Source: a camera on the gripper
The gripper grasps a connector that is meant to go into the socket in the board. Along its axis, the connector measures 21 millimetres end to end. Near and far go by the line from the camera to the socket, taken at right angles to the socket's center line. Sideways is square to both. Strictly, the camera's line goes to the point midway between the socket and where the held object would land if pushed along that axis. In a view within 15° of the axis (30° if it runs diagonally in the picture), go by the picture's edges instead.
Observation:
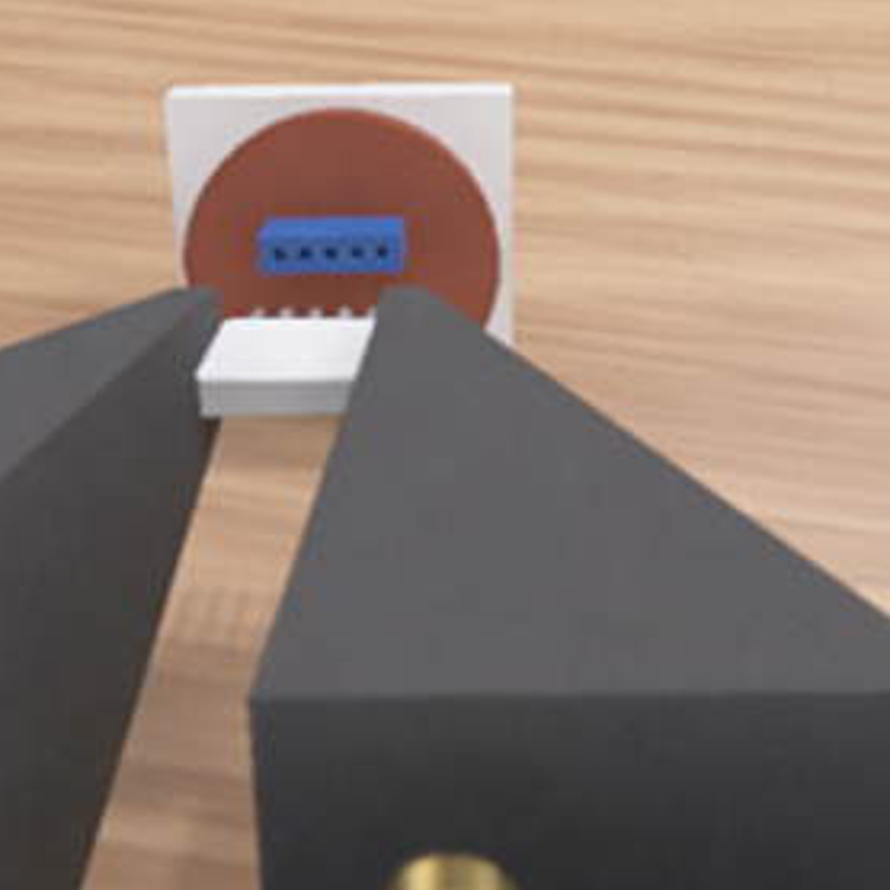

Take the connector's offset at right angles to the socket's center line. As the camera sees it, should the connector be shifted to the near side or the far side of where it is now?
the near side
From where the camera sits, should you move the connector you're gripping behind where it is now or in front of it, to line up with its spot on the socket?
In front
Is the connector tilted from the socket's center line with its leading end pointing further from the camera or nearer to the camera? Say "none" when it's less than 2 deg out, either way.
none
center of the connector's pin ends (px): (315, 314)
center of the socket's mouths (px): (330, 254)
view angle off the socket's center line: 22 deg
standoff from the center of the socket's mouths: 15 mm
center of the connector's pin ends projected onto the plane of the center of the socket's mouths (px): (331, 270)
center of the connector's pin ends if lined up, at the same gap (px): (314, 296)
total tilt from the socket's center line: 1 deg
